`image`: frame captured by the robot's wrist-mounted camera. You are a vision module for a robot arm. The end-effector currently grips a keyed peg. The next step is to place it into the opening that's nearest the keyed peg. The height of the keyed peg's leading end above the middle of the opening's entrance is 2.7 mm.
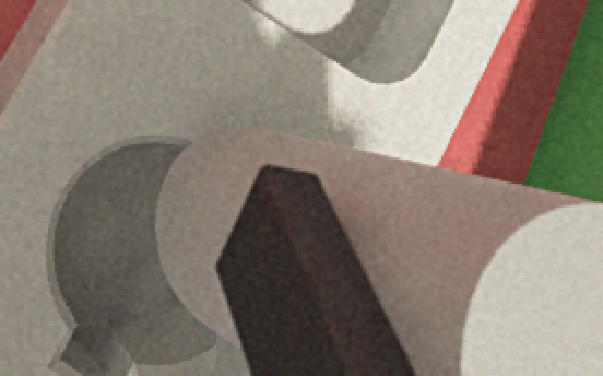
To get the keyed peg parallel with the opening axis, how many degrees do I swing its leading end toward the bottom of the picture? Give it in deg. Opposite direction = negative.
-6
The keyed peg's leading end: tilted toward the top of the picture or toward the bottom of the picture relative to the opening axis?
Down
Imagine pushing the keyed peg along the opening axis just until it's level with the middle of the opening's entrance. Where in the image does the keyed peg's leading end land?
[238, 221]
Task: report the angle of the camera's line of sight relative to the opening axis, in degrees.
24°
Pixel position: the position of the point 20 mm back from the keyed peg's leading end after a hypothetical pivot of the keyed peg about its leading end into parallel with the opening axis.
[350, 312]
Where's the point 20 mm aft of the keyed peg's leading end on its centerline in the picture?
[364, 280]
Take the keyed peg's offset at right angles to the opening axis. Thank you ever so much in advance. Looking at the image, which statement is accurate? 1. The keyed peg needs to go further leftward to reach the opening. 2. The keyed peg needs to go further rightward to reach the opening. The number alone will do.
1
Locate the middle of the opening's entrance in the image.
[158, 255]
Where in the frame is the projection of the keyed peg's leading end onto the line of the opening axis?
[167, 265]
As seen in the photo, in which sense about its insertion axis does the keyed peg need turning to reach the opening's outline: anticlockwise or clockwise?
clockwise
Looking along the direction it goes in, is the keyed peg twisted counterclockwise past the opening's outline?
Yes.
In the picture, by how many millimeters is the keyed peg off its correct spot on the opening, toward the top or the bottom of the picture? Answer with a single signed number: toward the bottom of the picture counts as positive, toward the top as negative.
-3.0 mm
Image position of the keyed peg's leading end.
[249, 230]
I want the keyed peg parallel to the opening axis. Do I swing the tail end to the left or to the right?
Left
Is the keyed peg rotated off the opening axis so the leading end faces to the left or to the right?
Left
